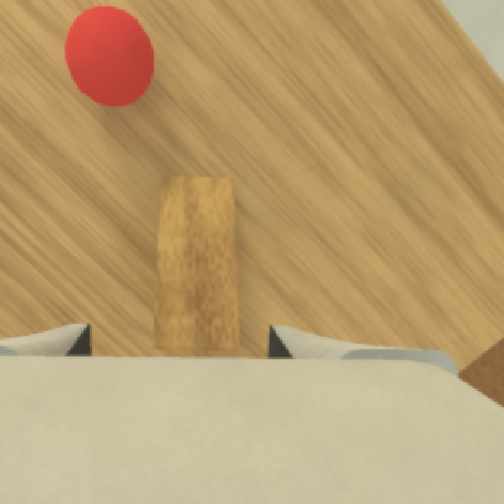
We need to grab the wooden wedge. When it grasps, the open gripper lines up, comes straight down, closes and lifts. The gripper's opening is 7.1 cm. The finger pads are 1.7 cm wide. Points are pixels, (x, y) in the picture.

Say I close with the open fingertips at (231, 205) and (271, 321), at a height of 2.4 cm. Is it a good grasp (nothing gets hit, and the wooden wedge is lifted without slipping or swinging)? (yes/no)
no
